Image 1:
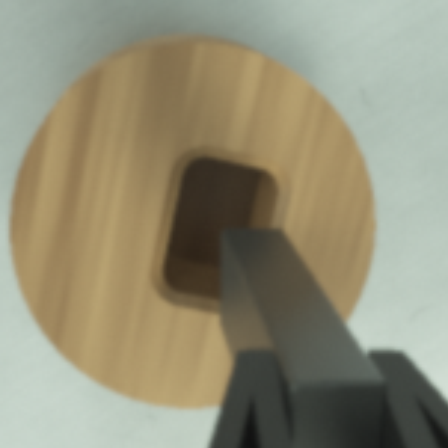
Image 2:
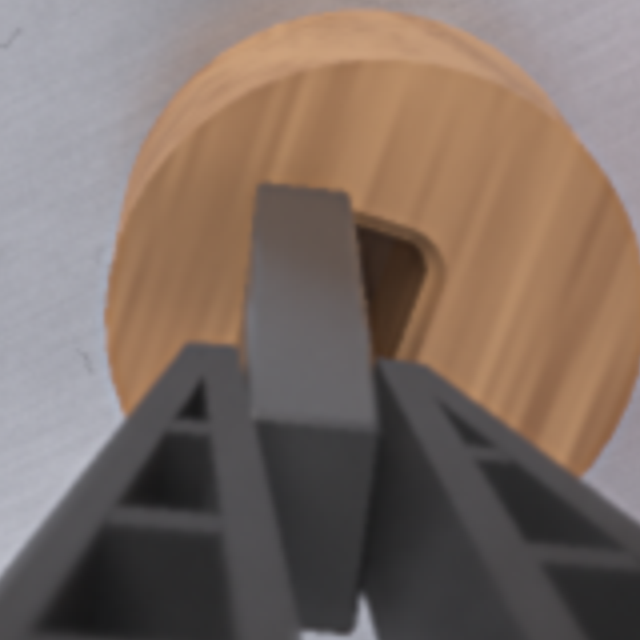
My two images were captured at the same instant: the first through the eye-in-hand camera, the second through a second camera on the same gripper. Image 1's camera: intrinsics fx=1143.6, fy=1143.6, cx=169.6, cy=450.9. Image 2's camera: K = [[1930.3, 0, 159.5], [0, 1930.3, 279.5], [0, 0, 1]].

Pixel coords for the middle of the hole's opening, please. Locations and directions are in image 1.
(220, 233)
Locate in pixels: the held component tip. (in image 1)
(251, 278)
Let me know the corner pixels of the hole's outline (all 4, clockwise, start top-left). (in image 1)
(187, 153), (285, 174), (251, 310), (157, 291)
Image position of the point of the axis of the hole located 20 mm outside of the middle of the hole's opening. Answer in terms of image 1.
(228, 259)
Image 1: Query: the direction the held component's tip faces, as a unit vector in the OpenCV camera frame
[-0.06, -0.40, 0.91]
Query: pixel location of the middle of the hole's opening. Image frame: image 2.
(334, 326)
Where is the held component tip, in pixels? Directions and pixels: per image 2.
(295, 261)
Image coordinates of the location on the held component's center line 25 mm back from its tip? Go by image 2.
(296, 325)
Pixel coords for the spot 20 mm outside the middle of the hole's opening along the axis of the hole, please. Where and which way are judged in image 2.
(344, 386)
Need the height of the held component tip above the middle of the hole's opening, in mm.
0.9
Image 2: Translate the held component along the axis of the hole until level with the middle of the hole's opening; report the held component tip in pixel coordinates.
(295, 258)
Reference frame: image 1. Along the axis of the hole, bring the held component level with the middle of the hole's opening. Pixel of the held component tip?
(251, 277)
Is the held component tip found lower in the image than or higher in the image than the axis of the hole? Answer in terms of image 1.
Lower
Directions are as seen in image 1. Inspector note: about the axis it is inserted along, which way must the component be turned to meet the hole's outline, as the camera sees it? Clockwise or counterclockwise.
clockwise
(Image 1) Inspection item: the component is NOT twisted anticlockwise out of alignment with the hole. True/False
False
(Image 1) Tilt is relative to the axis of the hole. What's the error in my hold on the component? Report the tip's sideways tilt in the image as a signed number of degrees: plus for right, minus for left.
-2°
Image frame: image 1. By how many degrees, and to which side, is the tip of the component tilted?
2° to the left
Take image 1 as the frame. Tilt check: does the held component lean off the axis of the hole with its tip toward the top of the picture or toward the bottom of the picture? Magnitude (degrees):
1° up
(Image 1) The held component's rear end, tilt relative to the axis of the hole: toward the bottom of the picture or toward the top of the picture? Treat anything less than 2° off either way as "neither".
neither
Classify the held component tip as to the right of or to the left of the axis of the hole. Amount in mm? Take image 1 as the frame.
5.6 mm right
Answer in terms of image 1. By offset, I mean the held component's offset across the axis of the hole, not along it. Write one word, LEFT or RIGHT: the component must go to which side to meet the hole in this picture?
LEFT
